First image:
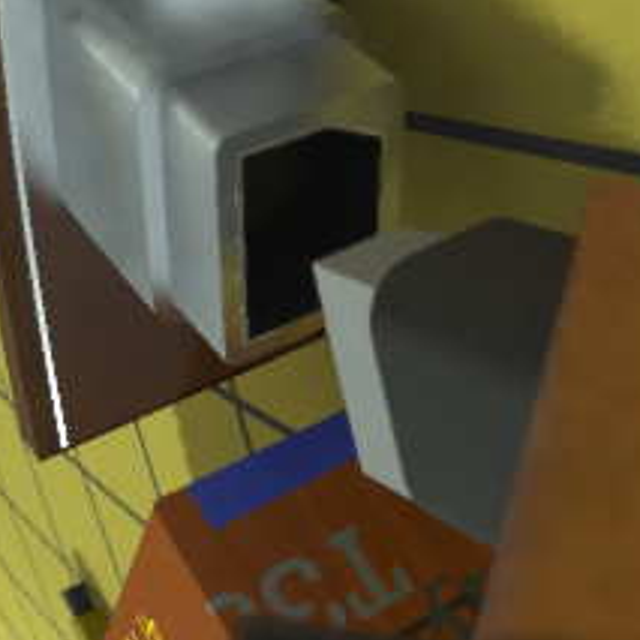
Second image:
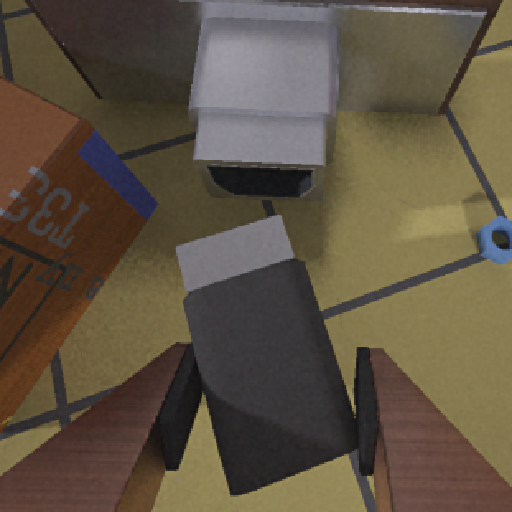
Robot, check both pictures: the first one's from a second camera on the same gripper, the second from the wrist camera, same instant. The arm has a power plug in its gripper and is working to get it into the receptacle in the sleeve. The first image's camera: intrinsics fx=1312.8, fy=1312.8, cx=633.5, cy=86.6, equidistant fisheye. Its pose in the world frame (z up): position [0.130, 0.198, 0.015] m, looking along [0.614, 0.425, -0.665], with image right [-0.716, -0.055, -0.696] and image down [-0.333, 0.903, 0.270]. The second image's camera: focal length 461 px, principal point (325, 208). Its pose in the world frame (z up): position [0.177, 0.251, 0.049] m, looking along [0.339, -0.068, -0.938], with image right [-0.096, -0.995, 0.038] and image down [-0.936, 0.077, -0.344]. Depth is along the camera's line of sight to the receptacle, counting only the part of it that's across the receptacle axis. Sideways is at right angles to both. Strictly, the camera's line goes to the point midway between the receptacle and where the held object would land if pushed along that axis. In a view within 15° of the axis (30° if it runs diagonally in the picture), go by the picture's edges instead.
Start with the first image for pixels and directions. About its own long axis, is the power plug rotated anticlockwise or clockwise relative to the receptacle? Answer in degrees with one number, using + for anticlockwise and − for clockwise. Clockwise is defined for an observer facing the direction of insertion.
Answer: 1
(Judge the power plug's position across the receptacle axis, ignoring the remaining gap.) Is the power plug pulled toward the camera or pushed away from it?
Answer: pushed
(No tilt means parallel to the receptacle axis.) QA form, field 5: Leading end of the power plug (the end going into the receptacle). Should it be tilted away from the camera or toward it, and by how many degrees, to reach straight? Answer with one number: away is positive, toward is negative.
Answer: -17°
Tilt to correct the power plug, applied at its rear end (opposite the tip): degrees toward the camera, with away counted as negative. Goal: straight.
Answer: -17°
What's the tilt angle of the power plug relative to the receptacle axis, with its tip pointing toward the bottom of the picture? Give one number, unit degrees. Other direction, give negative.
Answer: 12
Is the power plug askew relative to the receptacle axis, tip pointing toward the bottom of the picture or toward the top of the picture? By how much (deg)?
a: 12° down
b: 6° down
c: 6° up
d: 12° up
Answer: a
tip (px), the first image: (403, 338)
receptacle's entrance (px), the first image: (313, 226)
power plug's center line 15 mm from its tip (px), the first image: (520, 388)
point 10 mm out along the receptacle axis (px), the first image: (381, 288)
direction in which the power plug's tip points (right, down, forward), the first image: [-0.71, -0.11, 0.69]
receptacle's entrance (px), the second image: (263, 182)
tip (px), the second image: (234, 240)
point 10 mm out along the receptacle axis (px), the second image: (259, 230)
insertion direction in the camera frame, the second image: [0.03, -0.94, 0.34]
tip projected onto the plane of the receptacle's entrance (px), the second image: (240, 184)
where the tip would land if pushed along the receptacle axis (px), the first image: (323, 264)
